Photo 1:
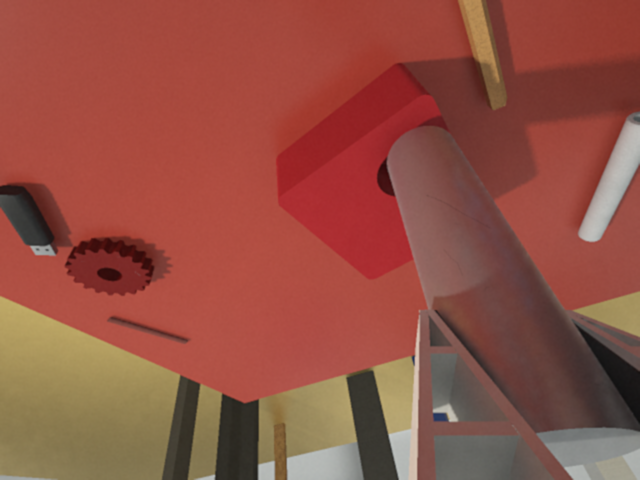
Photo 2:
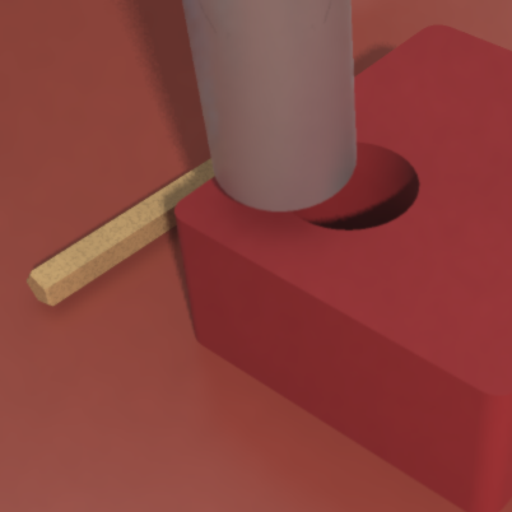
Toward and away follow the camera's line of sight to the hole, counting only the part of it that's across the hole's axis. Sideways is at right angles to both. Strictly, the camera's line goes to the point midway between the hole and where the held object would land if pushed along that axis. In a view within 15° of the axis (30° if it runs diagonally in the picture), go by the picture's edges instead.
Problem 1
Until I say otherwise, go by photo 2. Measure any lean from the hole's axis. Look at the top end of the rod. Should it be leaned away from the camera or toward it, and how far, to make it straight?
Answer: Away from the camera, 7 degrees
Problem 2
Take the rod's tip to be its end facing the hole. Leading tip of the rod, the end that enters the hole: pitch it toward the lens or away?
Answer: Toward the lens
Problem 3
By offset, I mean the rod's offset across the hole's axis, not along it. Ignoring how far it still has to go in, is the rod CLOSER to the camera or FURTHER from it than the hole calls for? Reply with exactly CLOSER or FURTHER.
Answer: CLOSER
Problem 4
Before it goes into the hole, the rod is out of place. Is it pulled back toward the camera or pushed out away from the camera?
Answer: Pulled back
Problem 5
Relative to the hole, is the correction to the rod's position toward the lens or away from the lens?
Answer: Away from the lens
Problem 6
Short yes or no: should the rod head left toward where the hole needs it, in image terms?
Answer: No
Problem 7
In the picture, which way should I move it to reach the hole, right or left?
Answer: right
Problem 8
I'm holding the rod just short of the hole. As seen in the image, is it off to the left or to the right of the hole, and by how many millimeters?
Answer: To the left, 13.9 mm
